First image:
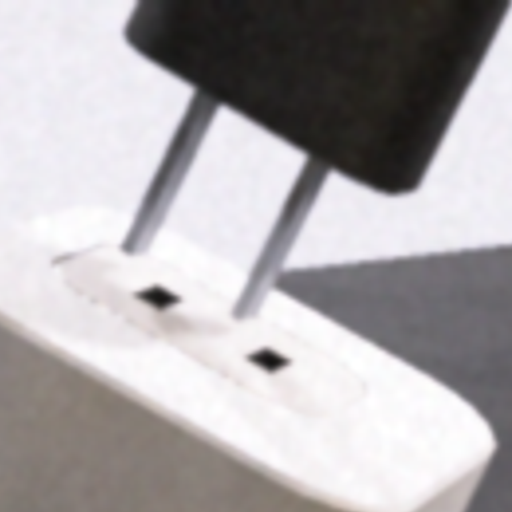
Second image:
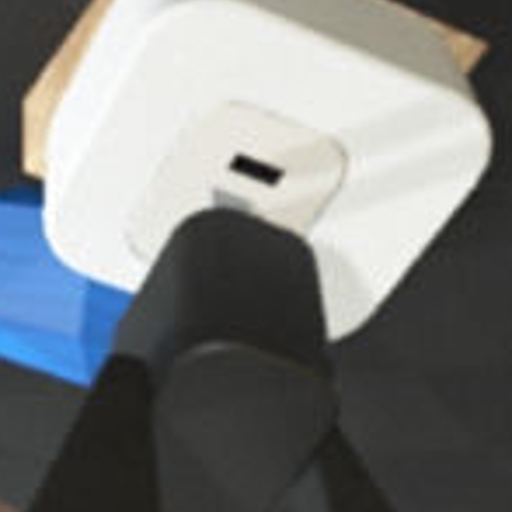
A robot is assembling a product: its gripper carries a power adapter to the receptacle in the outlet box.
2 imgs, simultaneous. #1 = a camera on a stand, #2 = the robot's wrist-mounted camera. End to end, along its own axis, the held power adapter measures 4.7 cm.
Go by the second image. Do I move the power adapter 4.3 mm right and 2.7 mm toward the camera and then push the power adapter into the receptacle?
No. Swing the power adapter's tail end 3° right and 4° away from the camera, pivoting on its tip. Then make that move, and slide it straight in.

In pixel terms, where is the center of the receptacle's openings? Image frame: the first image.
[213, 328]

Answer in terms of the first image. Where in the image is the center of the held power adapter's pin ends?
[187, 286]

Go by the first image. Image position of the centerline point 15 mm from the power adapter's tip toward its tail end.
[253, 151]

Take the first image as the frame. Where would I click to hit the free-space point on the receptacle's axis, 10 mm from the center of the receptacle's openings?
[254, 238]

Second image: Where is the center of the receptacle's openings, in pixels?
[235, 202]

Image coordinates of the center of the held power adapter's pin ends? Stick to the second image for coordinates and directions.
[209, 228]

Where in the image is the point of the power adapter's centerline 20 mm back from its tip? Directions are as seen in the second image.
[211, 310]

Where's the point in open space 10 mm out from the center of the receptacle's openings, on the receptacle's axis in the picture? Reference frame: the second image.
[241, 243]

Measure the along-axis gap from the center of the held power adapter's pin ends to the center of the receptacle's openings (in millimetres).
1.8

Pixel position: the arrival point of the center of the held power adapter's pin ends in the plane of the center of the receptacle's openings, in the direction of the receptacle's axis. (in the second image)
[208, 221]

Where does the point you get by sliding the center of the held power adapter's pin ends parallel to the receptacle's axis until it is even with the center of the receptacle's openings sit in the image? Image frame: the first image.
[180, 302]

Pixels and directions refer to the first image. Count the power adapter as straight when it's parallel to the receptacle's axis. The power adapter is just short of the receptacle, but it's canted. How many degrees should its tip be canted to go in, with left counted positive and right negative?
-2°

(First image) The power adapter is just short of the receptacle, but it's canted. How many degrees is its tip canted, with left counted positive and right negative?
+2°

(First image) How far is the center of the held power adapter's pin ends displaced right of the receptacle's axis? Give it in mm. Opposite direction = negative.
-4.1

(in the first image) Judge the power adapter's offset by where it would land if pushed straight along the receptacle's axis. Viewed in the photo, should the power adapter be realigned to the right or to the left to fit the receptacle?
Right
